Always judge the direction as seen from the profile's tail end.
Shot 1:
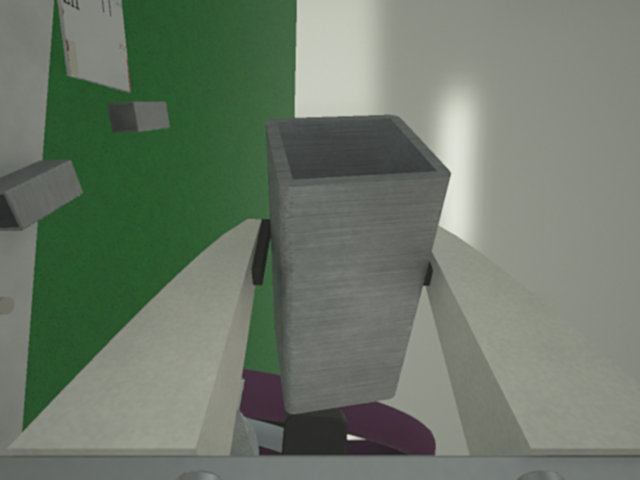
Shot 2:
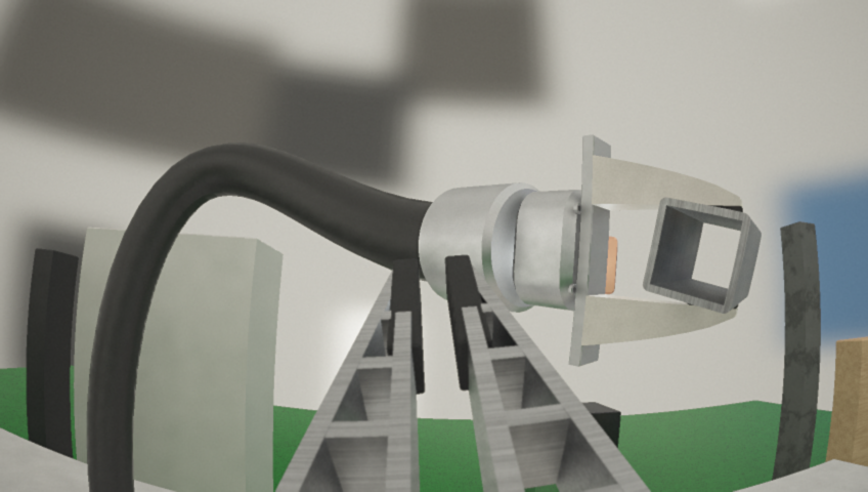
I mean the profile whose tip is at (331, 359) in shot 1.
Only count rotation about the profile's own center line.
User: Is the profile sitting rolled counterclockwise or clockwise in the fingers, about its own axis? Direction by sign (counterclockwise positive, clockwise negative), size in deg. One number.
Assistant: 10.4

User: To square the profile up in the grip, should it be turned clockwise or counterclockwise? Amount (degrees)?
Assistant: 10.4 degrees clockwise
